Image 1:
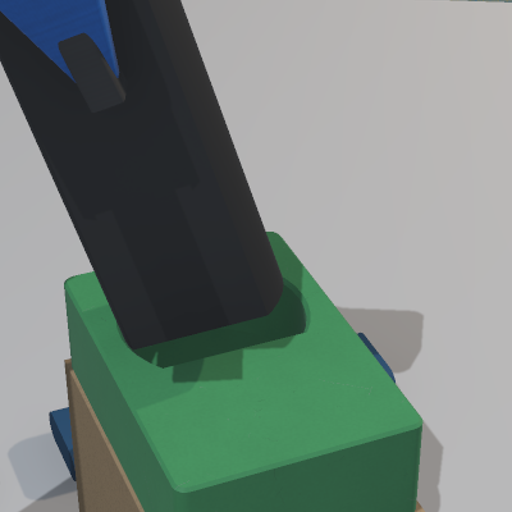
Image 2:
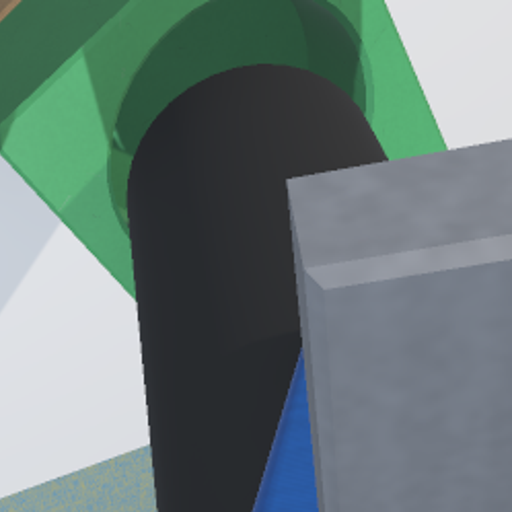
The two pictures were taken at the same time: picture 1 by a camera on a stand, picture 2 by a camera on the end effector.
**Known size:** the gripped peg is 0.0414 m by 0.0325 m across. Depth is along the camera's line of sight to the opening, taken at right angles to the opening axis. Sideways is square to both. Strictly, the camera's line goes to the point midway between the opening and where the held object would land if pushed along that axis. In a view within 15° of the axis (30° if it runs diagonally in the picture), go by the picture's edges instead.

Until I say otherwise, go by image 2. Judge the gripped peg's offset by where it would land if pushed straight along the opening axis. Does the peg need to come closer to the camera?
Yes.

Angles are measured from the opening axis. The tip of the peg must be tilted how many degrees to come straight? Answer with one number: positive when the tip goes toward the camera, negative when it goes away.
+12°

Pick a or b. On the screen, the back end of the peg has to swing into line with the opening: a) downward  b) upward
b

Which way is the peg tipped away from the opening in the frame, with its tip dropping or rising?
rising

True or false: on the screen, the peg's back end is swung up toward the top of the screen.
False

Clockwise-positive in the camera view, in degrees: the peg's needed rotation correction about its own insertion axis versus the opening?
-23°

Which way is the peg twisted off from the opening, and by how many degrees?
Clockwise, 23°

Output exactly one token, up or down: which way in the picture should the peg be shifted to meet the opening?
up

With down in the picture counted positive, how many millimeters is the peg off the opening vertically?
5 mm
